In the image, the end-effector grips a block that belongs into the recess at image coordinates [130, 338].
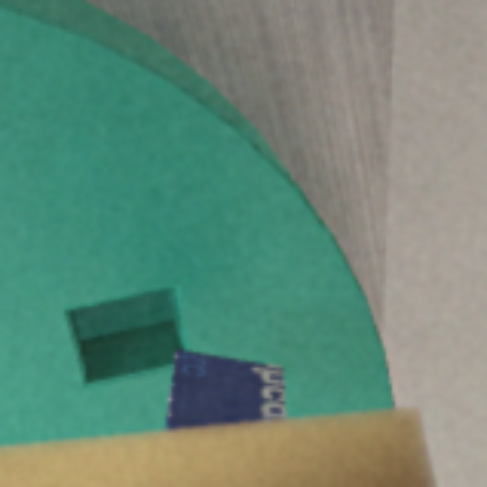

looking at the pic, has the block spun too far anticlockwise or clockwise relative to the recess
clockwise
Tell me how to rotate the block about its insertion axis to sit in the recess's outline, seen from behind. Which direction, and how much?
Counterclockwise, 17 degrees
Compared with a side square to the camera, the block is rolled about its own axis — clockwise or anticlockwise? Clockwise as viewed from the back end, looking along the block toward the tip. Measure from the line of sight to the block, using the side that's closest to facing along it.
clockwise
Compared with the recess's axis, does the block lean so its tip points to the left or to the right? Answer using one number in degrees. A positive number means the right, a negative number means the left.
12
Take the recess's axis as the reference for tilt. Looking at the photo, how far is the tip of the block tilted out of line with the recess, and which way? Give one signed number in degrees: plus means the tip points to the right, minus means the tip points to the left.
12°
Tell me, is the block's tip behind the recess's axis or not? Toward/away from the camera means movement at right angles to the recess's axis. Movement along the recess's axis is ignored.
yes
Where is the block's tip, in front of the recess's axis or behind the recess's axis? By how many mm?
behind, 4.3 mm
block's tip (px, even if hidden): (223, 390)
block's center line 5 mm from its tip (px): (222, 407)
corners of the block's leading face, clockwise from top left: (179, 350), (279, 367), (263, 427), (169, 411)
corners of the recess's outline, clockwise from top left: (68, 312), (176, 289), (187, 363), (88, 385)
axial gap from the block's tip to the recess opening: 18.4 mm
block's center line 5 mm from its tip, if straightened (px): (228, 406)
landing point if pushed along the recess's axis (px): (204, 338)
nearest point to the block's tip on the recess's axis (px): (142, 391)
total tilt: 12°
